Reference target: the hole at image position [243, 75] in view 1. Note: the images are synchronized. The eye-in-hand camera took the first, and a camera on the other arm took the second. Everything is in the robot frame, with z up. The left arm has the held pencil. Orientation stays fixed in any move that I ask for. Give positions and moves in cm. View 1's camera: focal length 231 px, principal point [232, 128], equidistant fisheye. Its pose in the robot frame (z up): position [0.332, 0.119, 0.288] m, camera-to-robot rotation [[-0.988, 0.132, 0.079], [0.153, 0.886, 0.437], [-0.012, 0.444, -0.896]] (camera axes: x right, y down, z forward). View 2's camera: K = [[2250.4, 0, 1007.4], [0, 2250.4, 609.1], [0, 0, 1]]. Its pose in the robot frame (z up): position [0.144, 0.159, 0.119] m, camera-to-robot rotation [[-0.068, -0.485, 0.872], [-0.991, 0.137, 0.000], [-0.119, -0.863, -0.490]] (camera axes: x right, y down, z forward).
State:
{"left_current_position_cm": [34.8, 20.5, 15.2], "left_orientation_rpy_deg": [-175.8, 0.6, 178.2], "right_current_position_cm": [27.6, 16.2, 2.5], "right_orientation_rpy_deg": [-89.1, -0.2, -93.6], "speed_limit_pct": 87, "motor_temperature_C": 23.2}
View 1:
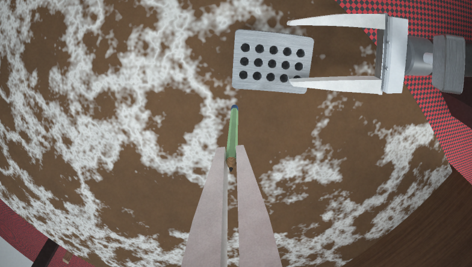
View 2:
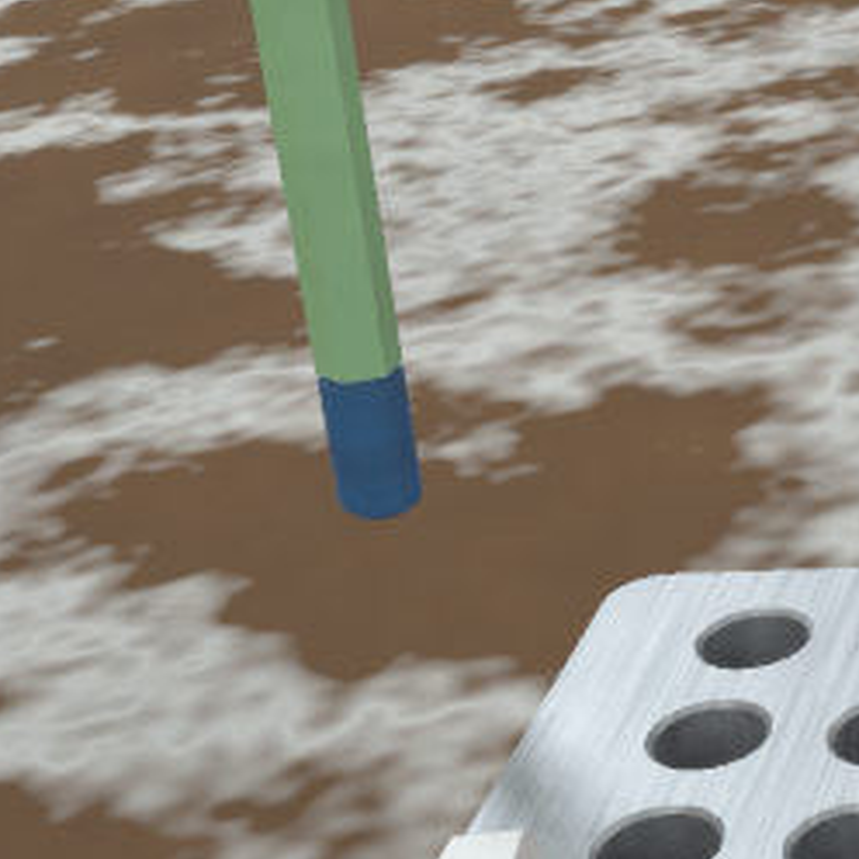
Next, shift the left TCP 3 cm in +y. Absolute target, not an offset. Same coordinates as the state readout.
[34.8, 23.5, 15.2]
